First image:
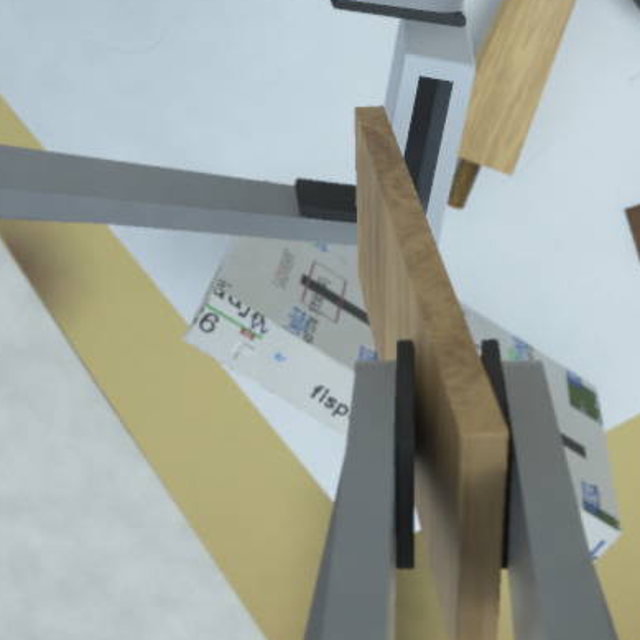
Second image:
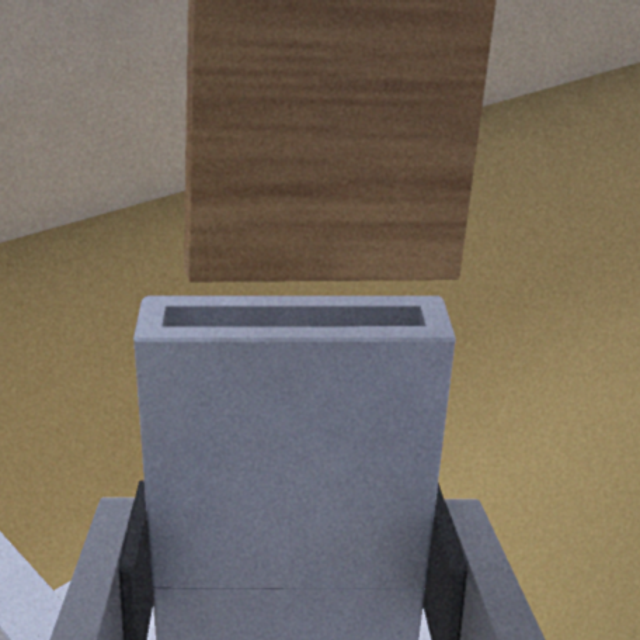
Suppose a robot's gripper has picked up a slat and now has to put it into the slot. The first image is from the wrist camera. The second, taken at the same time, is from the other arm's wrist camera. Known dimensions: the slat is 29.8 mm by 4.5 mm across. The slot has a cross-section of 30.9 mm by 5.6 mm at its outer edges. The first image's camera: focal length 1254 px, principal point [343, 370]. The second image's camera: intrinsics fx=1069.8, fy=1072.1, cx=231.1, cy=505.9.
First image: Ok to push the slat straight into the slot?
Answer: Not yet. Swing the slat's tail end 9 degrees left and 4 degrees to the near side, pivoting on its leading end. Turn it 11 degrees clockwise, as seen from its tail end. Move the slat 7.7 mm right and 1.7 mm to the near side. Then push it straight in.
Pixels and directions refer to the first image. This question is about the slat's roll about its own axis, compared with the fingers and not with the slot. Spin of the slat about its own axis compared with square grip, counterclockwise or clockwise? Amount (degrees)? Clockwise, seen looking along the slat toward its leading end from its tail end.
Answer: 0 degrees
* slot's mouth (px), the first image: [418, 169]
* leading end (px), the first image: [370, 194]
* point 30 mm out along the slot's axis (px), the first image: [419, 235]
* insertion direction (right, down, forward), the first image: [0.05, -0.46, 0.89]
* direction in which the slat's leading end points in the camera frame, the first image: [-0.10, -0.52, 0.85]
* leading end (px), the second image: [322, 276]
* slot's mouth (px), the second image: [293, 316]
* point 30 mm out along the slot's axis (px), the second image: [299, 47]
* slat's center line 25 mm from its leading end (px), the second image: [340, 24]
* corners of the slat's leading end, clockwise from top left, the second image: [183, 272], [445, 269], [459, 280], [189, 283]
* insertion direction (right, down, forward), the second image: [0.01, 0.81, 0.59]
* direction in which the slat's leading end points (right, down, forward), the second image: [-0.04, 0.89, 0.45]
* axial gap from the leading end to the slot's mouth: 8.3 mm
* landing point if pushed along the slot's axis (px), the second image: [319, 344]
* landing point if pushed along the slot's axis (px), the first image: [371, 178]
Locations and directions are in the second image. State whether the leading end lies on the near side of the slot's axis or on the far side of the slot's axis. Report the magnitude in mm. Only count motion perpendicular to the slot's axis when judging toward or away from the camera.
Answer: near side, 7.2 mm
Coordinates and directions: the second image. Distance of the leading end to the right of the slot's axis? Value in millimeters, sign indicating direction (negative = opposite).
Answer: 3.1
